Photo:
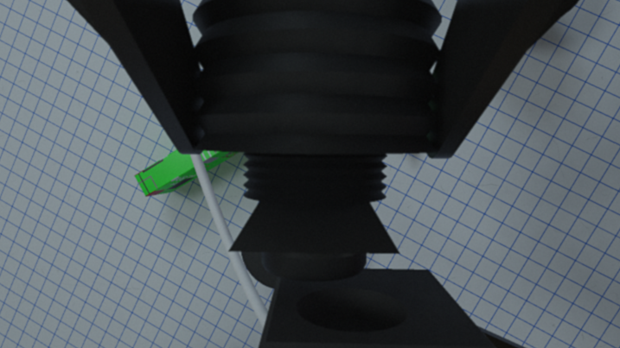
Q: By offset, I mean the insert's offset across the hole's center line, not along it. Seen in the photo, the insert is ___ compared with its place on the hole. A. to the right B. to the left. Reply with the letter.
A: B

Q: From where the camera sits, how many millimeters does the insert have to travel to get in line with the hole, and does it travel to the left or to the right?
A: 9.1 mm, to the right

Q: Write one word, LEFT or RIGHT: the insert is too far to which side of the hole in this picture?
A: LEFT

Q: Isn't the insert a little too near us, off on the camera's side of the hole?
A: No
